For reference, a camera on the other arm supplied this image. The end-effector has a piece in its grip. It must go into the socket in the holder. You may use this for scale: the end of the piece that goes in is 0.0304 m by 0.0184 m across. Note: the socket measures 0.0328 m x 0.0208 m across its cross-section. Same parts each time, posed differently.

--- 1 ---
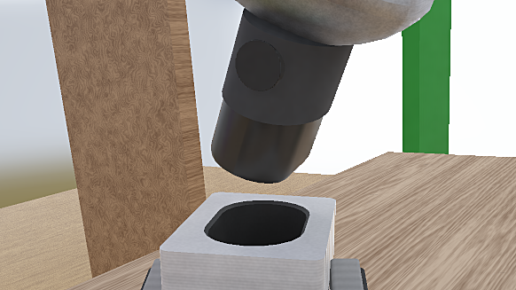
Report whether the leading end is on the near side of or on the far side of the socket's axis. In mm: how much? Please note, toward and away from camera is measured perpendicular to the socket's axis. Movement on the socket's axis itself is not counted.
2.2 mm to the far side
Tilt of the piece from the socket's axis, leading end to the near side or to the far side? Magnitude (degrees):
15° to the far side
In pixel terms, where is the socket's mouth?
(259, 220)
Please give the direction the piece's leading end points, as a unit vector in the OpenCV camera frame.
[-0.31, 0.80, 0.51]

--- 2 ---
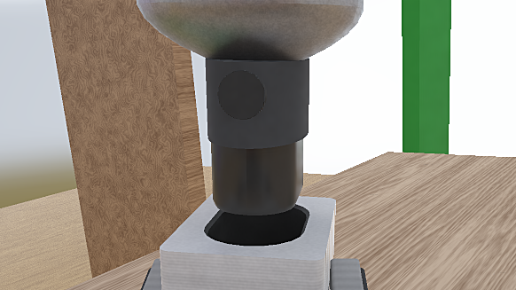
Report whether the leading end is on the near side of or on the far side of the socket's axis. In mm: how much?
0.1 mm to the far side
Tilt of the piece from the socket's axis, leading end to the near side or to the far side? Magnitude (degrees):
0°
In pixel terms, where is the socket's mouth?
(259, 220)
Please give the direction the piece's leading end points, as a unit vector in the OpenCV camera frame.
[-0.02, 0.95, 0.31]
